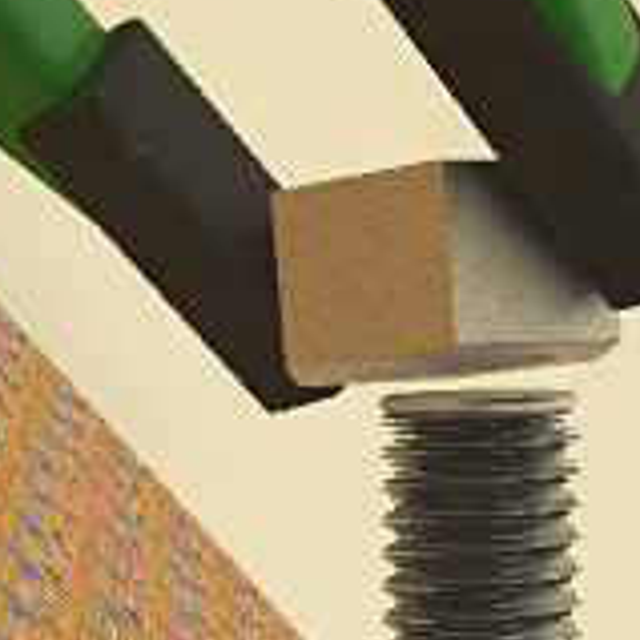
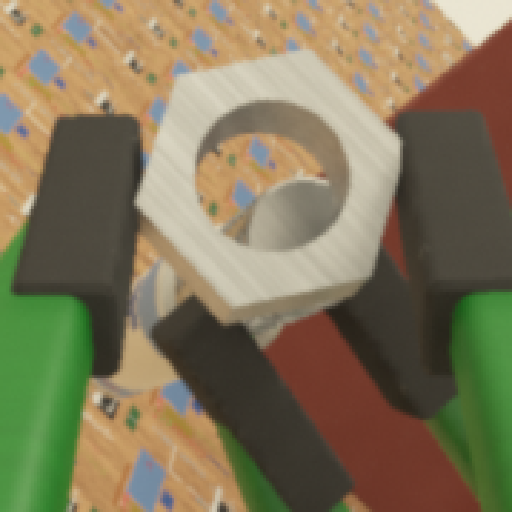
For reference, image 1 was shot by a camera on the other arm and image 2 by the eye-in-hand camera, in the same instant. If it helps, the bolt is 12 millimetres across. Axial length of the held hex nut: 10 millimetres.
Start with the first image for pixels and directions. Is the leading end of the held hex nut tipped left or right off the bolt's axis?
Right

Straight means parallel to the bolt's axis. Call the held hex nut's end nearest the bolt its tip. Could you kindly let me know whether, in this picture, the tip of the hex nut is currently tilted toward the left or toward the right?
The tip is tilted toward the right.

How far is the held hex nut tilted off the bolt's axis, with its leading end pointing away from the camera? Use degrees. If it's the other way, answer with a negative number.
-7

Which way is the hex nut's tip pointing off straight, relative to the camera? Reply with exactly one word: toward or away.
toward

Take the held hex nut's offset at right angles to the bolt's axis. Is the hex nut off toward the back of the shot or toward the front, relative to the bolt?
Toward the back

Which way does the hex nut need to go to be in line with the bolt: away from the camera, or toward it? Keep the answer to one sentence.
It needs to go toward the camera.

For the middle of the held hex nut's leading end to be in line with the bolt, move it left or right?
Right

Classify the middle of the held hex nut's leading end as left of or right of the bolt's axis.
Left

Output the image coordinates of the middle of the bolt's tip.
(479, 393)

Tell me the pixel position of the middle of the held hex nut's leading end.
(451, 366)

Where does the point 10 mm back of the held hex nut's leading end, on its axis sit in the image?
(437, 197)

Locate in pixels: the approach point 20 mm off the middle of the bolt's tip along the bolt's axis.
(476, 27)

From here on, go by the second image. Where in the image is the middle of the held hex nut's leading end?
(260, 202)

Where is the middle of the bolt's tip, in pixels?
(309, 241)

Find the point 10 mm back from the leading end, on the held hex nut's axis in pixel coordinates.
(271, 175)

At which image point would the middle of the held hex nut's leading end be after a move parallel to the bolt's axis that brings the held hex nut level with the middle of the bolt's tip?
(257, 205)

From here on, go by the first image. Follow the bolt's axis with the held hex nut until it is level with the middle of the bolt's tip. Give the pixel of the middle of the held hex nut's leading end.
(451, 389)

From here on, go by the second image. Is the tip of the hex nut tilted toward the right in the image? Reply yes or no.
yes

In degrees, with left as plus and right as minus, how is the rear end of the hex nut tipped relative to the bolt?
+7°
